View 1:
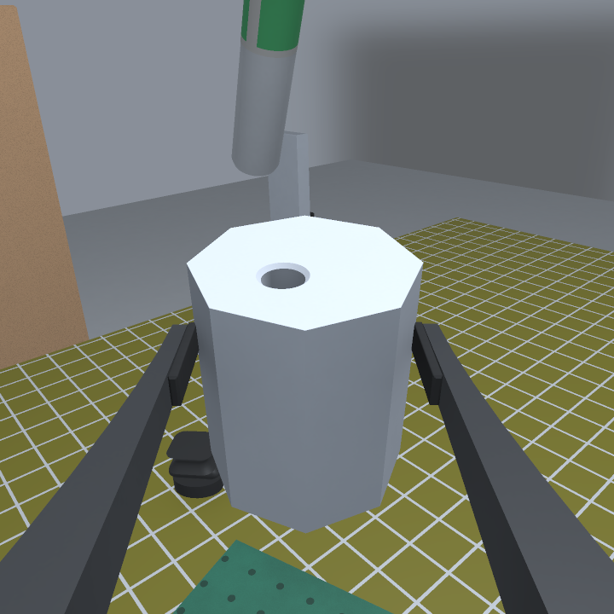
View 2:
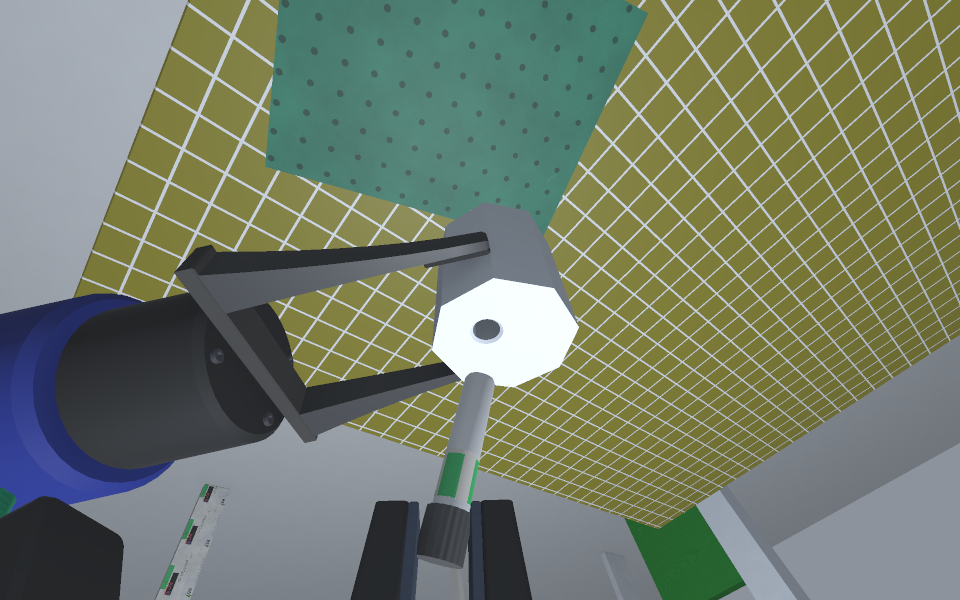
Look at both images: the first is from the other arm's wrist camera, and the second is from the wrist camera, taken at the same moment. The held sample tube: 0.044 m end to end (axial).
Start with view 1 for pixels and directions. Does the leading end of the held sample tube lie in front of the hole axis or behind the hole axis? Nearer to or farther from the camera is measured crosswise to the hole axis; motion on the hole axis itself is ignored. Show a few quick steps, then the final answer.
View 1: tip at [255, 163], hole at [283, 275]
View 2: tip at [480, 379], hole at [486, 331]
Let g be the gap along the axis, d the offset away from view 1's camera, and s the offset to the right in view 1
s ≈ -4.5 mm
In view 1 it looks 20.4 mm out along the axis: 0.87 g + 0.49 d + 0.01 s = 20.4
In view 2 it looks -2.9 mm across the axis (right is positive): 0.99 d + 0.16 s = -2.9
Solving: g = 24.7 mm, d = -2.2 mm
Final answer: In front
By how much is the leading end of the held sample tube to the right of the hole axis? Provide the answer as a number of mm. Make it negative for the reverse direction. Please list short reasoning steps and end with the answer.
Tip at [255, 163], hole at [283, 275]
Gap along the axis ≈ 24.6 mm
Pushed straight in, it lands at [261, 281]
Its miss has a component of 22.0 px to the left
Scale that way ≈ 4.84 px/mm
Offset = 22.0 / 4.84 = 4.5 mm
Final answer: -4.5
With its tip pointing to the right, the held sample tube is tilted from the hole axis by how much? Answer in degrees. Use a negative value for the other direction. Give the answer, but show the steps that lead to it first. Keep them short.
Tip at [255, 163]
20 mm back along its center line: [267, 54]
If it were straight, that would be at [248, 42]
The difference has a component of 18.7 px to the right
At about 6.32 px/mm, that's 18.7 / 6.32 = 3.0 mm
Its tail end leans asin(3.0 / 20) = 9° that way, so its tip points to the left
Final answer: -9
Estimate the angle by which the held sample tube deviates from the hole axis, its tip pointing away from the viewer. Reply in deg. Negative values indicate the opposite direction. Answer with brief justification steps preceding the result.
If it were straight, the held sample tube would be seen about 72° from end-on
It's seen about 55° from end-on
Its tail end leans 72 - 55 = 17° toward the viewer, so its tip points away from the viewer
Final answer: 17
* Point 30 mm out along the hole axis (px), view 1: [279, 129]
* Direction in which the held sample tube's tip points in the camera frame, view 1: [-0.16, 0.65, 0.74]
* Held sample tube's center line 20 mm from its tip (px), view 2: [464, 449]
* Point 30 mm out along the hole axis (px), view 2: [492, 403]
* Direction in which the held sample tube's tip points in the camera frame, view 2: [0.20, -0.74, 0.64]
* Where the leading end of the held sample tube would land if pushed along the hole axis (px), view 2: [477, 323]
